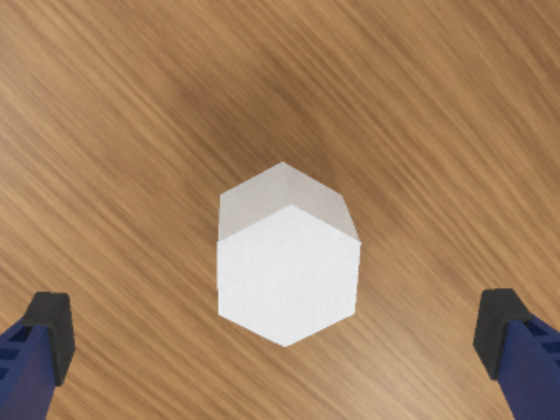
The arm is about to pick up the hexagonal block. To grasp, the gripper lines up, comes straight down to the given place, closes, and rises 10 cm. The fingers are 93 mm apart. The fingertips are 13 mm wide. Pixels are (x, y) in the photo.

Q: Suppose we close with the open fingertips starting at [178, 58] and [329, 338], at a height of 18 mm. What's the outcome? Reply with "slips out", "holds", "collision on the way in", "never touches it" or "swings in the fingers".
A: holds
